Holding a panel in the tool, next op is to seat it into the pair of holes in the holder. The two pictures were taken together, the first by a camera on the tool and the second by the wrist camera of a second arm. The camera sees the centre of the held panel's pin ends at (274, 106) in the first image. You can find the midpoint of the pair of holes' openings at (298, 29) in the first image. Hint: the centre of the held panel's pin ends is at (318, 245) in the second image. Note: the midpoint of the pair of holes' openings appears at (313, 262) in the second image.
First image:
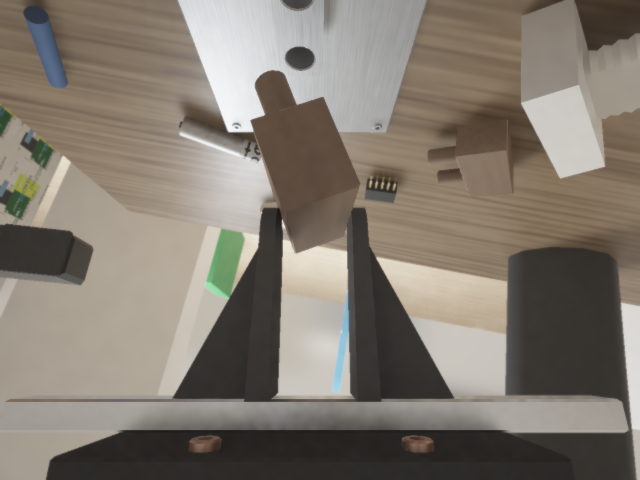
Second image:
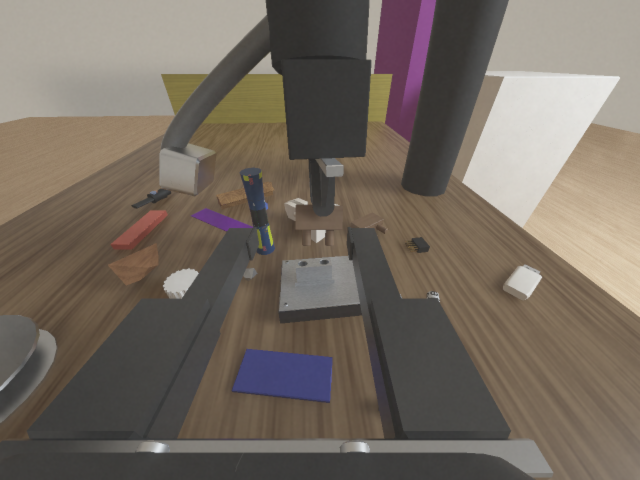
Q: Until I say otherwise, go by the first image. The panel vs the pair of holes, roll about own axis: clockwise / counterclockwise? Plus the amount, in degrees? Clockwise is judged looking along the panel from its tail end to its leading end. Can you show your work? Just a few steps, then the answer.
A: Across its leading end, its midline runs from (260, 110) to (287, 101)
Matched to the pair of holes, that would run from (260, 110) to (287, 102)
So it's rolled about 1° counterclockwise
=> 1° counterclockwise

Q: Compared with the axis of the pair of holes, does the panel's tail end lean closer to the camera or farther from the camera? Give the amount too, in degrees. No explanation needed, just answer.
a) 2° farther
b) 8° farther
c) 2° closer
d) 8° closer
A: a

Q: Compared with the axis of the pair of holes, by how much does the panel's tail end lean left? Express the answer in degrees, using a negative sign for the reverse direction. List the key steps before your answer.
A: Leading end at (274, 106)
30 mm back along its center line: (314, 209)
If it were straight, that would be at (269, 213)
The difference has a component of 45.1 px right
At about 4.24 px/mm, that's 45.1 / 4.24 = 10.6 mm
Its tail end leans asin(10.6 / 30) = 21° that way, so its leading end points left
=> -21

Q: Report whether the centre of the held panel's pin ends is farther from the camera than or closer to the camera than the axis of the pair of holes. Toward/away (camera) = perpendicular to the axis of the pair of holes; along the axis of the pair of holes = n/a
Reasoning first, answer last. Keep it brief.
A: The first image: leading end at (274, 106), pair of holes at (298, 29)
The second image: leading end at (318, 245), pair of holes at (313, 262)
Let g be the gap along the axis, d the offset away from the first image's camera, and s the offset to the right in the first image
s ≈ -5.7 mm
In the first image it looks 17.5 mm out along the axis: 0.66 g + 0.75 d + 0.03 s = 17.5
In the second image it looks 4.5 mm across the axis (right is positive): 1.0 d + 0.05 s = 4.5
Solving: g = 21.3 mm, d = 4.8 mm
=> Farther
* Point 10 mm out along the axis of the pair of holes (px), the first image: (297, 59)
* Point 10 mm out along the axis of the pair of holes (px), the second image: (313, 253)
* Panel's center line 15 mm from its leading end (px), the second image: (318, 228)
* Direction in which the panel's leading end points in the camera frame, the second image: [-0.02, 0.99, 0.13]
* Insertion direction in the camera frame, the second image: [0.02, 0.88, 0.47]
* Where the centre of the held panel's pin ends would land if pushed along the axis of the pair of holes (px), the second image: (318, 266)
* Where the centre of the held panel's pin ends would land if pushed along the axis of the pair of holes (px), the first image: (277, 42)
